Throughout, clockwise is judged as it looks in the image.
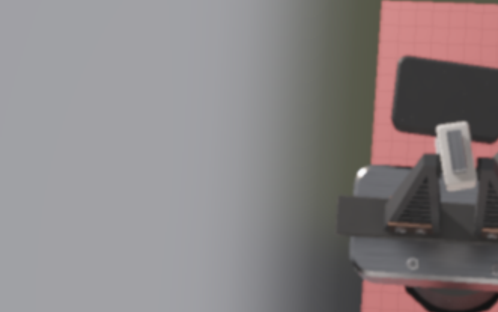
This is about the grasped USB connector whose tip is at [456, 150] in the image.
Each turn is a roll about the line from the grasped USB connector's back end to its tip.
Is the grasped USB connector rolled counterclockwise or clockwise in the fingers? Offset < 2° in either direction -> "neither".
counterclockwise
